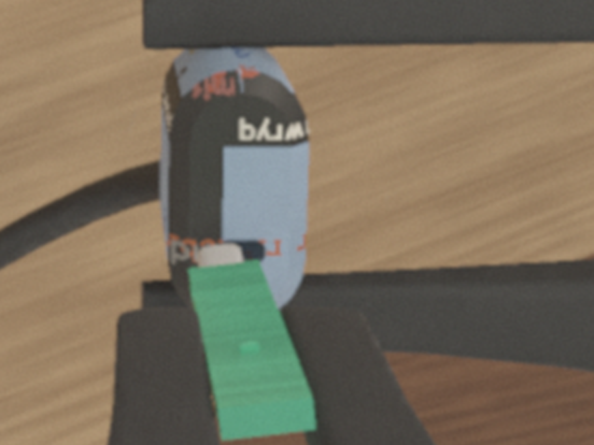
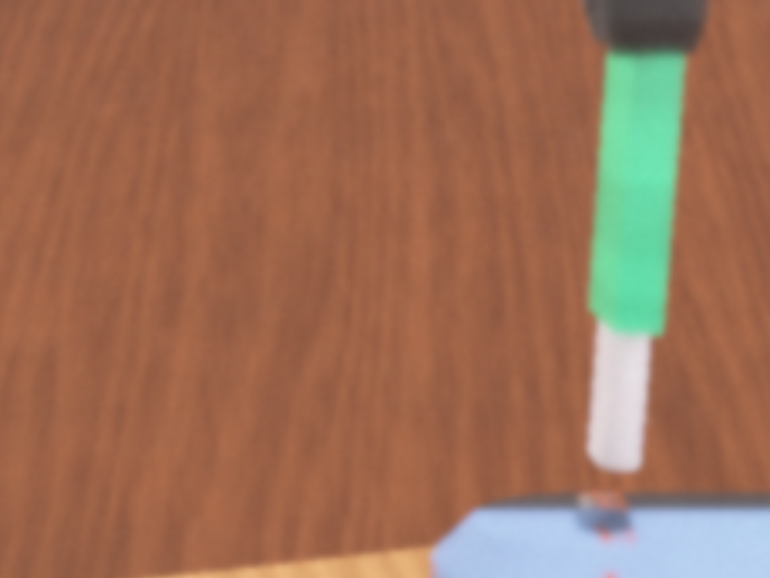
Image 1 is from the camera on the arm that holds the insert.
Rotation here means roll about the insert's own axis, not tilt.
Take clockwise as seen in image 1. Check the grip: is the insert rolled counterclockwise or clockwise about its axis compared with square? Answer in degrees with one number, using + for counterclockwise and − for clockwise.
7.1
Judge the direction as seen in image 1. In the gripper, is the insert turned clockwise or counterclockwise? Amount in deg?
7.1° counterclockwise
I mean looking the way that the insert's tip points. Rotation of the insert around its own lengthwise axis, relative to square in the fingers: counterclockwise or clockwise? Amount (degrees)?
7.1° counterclockwise
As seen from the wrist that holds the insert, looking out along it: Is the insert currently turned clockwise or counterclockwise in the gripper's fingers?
Counterclockwise
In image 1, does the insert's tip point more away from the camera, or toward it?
Away
